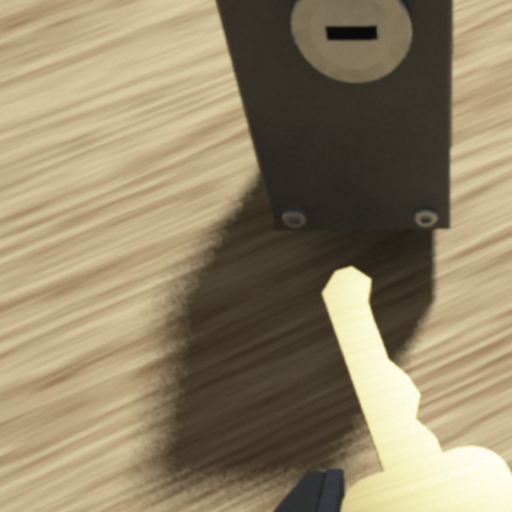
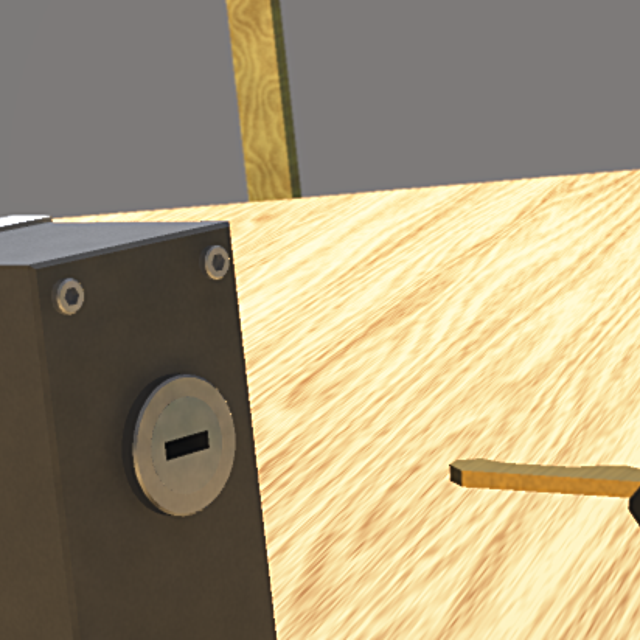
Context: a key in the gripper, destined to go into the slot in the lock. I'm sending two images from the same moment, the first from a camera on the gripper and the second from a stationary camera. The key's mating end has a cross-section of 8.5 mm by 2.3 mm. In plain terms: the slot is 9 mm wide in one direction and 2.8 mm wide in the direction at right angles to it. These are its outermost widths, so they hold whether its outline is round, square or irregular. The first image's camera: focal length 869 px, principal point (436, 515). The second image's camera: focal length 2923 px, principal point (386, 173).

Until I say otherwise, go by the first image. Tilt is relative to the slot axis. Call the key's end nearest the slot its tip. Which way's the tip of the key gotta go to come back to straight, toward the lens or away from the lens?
Away
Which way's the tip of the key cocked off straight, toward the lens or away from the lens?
Toward
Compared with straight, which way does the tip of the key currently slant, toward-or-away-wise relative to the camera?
Toward the camera
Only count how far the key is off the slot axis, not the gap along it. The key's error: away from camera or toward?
Away from the camera.
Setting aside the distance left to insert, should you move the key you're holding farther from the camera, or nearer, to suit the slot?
Nearer
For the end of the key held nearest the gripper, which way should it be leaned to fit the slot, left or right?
left
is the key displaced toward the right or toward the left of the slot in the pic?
toward the right
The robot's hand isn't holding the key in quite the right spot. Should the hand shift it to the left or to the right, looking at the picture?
It should shift it to the left.
